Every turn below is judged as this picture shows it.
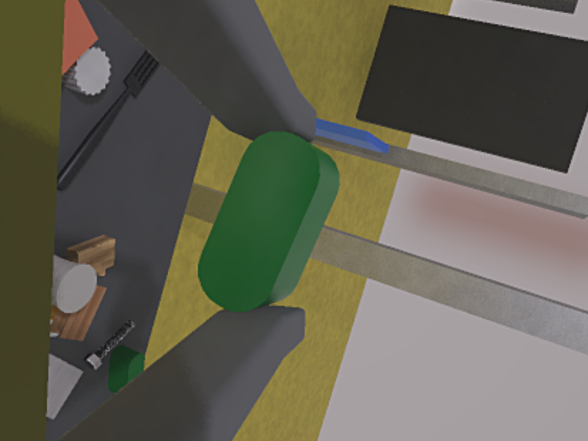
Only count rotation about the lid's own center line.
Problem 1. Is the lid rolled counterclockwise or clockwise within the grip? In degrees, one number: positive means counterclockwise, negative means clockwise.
-21
